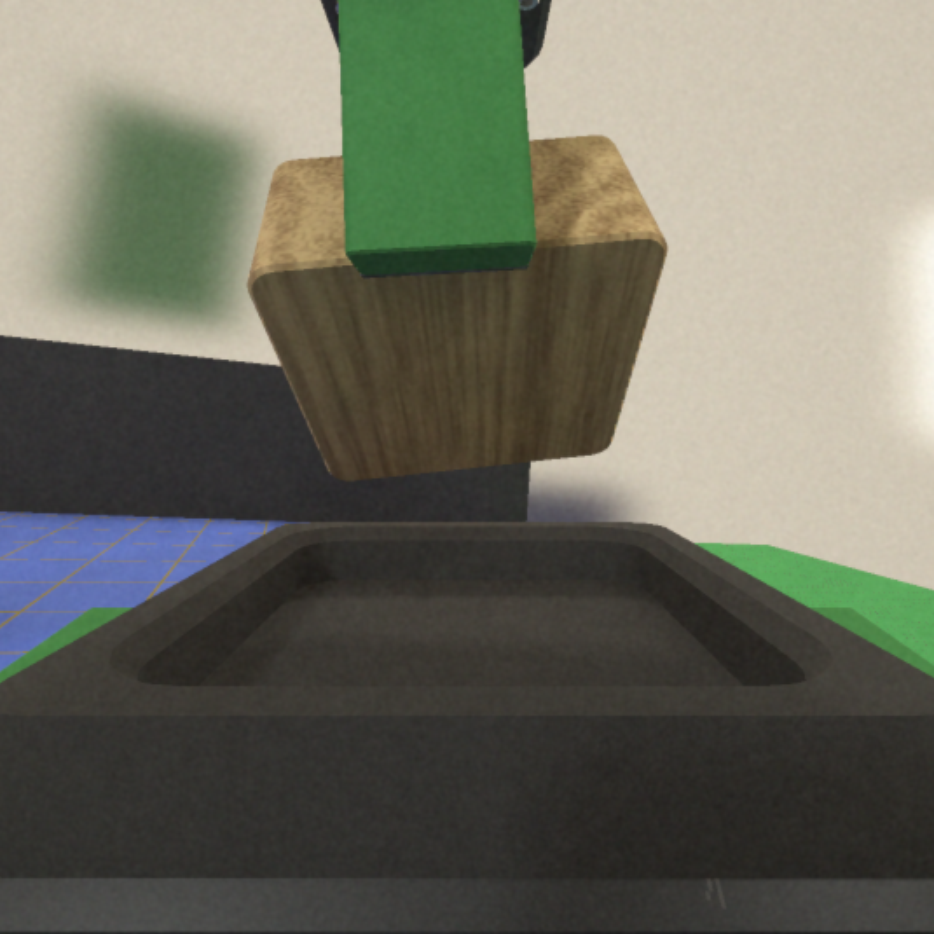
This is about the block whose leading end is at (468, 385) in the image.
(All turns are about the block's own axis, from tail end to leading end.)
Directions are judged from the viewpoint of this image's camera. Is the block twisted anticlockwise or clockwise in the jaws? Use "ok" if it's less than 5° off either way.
ok
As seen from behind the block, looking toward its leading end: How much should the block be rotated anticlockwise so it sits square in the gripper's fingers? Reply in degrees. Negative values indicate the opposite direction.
-2
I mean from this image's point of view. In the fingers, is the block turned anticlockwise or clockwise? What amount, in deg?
clockwise, 2°
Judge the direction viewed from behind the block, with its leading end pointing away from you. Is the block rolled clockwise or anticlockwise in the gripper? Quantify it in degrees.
anticlockwise, 2°
